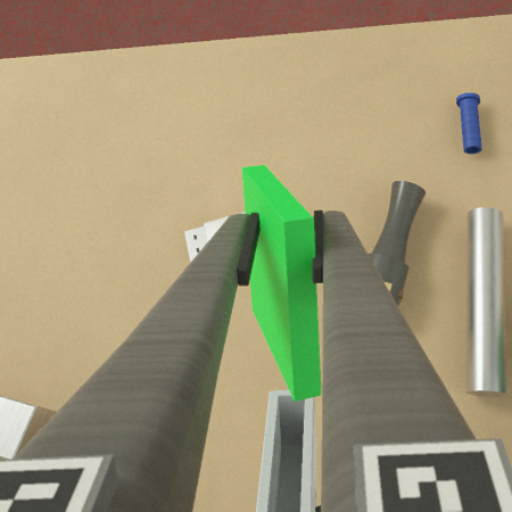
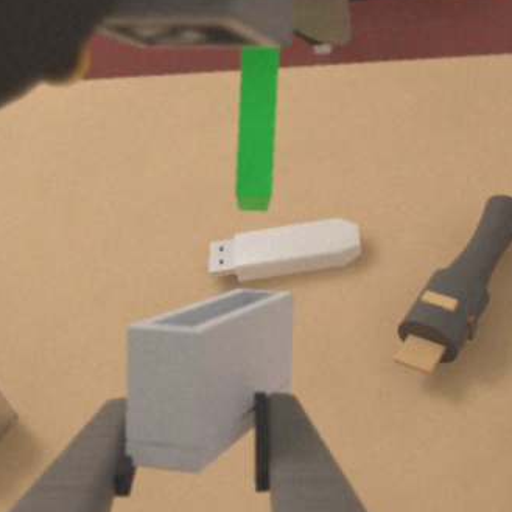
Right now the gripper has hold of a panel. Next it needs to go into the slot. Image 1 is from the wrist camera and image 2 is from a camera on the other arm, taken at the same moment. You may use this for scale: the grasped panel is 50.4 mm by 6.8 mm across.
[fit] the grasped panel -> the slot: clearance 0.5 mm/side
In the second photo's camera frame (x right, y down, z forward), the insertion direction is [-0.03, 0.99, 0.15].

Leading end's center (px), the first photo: (282, 348)
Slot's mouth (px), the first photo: (287, 462)
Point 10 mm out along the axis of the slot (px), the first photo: (285, 430)
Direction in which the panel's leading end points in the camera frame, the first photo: [0.03, 0.96, 0.26]
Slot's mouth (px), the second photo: (222, 306)
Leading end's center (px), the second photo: (253, 204)
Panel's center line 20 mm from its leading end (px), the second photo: (257, 108)
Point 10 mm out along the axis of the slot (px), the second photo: (224, 253)
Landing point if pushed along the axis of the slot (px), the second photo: (250, 293)
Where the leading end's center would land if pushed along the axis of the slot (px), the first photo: (286, 404)

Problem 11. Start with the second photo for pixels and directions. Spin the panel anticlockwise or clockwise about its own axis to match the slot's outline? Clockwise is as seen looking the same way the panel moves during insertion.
Clockwise

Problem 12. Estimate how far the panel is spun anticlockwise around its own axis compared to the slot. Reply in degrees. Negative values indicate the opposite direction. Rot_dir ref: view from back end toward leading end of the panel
17

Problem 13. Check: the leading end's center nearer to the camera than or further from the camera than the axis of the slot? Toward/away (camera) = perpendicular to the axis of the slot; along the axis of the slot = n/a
Further

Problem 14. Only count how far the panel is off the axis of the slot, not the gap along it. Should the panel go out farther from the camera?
No

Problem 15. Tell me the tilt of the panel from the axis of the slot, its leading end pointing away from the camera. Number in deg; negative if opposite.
-5

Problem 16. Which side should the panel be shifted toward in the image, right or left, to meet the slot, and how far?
Left, 6 mm

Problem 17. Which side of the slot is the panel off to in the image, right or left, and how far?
Right, 6 mm

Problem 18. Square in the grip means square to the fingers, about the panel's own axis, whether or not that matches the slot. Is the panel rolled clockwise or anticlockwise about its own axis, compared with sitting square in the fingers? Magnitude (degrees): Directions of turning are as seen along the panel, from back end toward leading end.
17° anticlockwise
